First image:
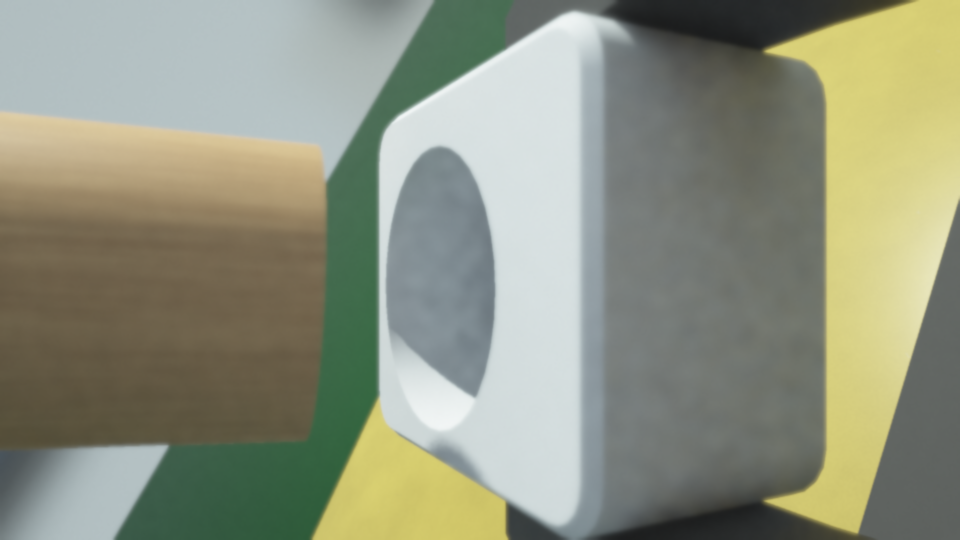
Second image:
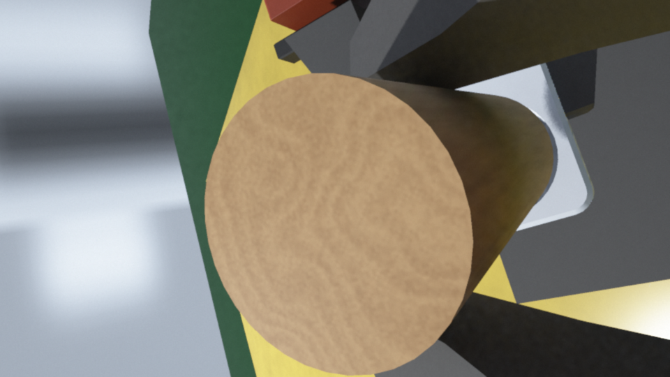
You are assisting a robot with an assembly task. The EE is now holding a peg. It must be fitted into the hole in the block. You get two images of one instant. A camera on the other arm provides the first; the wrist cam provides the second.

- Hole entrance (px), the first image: [430, 287]
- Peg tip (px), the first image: [308, 291]
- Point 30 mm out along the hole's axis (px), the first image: [125, 289]
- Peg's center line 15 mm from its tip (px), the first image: [148, 286]
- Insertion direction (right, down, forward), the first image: [0.89, 0.00, 0.45]
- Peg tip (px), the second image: [483, 159]
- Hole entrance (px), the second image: [492, 159]
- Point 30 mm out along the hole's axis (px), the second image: [463, 152]
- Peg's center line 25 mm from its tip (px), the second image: [455, 171]
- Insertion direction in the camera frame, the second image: [0.49, -0.01, 0.87]
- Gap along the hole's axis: 13 mm
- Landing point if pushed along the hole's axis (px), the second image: [494, 162]
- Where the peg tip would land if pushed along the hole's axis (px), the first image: [428, 290]
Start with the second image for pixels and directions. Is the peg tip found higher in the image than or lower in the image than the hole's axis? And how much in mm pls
1 mm lower
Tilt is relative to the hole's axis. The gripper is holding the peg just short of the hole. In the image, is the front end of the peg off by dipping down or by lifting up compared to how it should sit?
up
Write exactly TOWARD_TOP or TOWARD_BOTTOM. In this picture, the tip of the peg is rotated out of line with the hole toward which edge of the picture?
TOWARD_TOP
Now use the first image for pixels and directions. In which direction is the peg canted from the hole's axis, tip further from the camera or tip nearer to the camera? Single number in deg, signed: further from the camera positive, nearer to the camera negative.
-8
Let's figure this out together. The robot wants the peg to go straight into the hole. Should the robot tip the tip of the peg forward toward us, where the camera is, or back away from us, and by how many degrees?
Back away from us, 8 degrees.
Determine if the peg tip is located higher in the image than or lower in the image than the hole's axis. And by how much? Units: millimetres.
0 mm
